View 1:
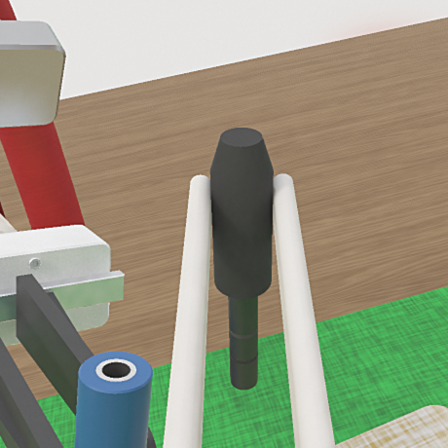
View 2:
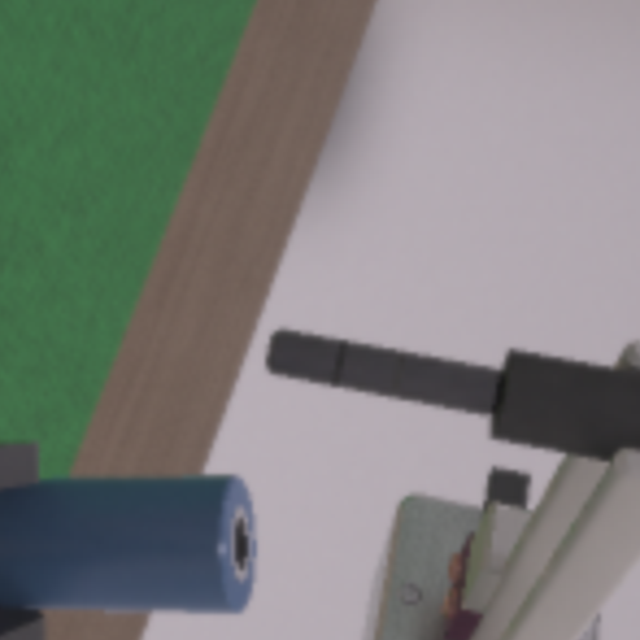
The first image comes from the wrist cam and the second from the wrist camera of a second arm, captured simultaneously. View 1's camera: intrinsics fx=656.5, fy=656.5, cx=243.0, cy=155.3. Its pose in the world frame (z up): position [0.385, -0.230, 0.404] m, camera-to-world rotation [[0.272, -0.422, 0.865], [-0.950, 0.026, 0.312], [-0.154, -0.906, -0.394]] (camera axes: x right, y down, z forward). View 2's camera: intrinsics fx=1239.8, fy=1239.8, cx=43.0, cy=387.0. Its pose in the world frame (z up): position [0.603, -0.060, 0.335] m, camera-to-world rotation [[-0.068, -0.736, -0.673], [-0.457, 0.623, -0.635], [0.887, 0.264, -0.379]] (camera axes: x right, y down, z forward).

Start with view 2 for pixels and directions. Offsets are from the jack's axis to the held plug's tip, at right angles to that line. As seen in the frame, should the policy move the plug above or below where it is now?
Below
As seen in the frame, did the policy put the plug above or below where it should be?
Above
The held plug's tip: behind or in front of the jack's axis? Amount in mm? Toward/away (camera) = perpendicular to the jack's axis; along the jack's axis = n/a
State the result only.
16.2 mm behind
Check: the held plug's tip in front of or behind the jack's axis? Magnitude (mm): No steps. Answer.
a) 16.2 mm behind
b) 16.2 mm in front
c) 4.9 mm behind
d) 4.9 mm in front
a
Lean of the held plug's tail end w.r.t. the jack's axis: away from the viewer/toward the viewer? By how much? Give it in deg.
9° away
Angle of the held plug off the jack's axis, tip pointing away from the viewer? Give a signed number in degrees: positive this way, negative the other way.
-9
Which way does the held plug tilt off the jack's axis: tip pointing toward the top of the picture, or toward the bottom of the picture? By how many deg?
13° up
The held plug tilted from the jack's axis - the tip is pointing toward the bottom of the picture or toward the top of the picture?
Up
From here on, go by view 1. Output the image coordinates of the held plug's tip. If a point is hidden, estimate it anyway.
(244, 382)
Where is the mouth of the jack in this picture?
(116, 370)
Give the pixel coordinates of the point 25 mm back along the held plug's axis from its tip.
(243, 298)
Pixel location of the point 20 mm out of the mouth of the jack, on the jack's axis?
(121, 290)
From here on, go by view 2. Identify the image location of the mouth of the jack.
(240, 544)
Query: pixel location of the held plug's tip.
(268, 350)
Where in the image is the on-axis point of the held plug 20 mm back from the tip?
(420, 378)
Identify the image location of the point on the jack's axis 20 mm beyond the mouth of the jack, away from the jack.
(411, 545)
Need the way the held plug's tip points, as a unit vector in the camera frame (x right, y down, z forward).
[-0.95, -0.20, 0.23]
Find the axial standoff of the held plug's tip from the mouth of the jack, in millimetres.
0.7
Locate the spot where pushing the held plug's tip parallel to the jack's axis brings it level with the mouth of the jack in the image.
(263, 350)
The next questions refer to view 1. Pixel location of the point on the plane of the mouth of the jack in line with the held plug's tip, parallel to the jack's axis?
(243, 384)
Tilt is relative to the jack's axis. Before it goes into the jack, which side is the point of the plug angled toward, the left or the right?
It's angled toward the right.
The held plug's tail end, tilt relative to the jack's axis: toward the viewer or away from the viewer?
Toward
